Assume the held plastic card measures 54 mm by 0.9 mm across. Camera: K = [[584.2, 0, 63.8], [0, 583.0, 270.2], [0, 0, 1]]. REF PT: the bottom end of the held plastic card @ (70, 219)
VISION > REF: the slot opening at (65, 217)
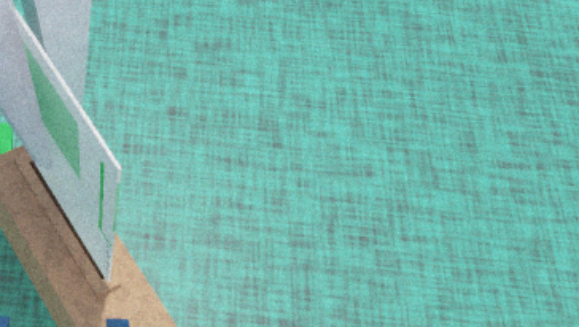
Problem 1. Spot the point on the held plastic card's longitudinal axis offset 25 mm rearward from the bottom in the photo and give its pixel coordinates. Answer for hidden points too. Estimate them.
(67, 190)
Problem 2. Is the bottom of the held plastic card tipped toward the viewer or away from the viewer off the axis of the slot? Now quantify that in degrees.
5° away
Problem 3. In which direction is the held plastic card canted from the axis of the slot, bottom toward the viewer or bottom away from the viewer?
away
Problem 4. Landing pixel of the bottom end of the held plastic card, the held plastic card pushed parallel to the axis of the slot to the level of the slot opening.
(70, 225)
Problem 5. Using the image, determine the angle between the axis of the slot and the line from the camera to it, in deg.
27
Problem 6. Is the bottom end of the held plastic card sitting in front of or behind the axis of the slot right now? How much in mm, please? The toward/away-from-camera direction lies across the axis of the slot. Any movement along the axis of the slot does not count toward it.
3.0 mm in front
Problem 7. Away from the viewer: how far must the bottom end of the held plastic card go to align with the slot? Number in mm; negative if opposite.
3.0
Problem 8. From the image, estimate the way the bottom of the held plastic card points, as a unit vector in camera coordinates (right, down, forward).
[0.05, 0.29, 0.96]
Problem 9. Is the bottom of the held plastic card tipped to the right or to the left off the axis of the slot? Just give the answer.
right
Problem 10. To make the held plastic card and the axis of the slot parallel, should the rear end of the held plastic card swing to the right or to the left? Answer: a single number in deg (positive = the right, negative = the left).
4
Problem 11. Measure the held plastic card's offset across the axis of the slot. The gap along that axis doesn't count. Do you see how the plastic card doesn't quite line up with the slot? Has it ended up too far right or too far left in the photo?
It's ended up too far right.
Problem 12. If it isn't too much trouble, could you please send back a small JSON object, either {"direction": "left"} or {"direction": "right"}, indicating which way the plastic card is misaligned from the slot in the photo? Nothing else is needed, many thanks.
{"direction": "right"}
